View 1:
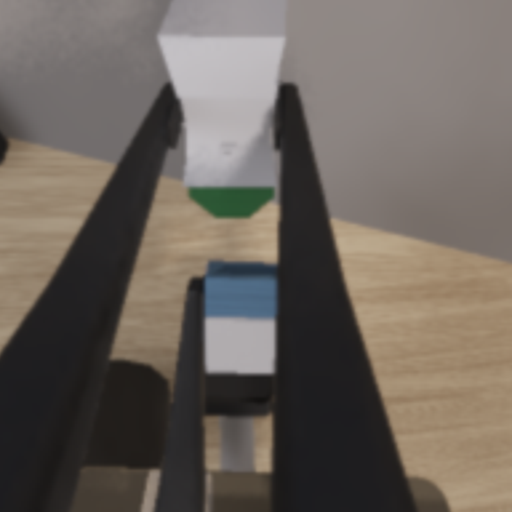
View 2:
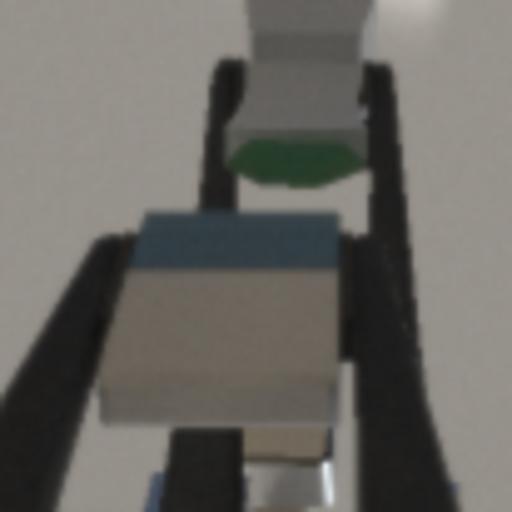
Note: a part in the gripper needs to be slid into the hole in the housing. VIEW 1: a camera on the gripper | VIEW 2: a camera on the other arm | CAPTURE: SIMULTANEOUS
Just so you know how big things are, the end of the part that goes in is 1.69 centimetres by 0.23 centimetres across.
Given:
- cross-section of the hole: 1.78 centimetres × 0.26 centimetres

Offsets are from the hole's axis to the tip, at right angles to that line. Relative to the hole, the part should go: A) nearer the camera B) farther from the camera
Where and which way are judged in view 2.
A
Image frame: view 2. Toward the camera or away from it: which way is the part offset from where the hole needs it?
Away
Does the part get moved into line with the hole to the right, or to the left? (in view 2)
left
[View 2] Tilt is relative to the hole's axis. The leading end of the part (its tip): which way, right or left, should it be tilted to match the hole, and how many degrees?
Right, 2°
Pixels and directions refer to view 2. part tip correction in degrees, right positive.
2
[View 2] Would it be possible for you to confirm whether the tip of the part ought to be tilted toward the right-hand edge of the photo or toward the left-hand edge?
It ought to be tilted toward the right-hand edge.
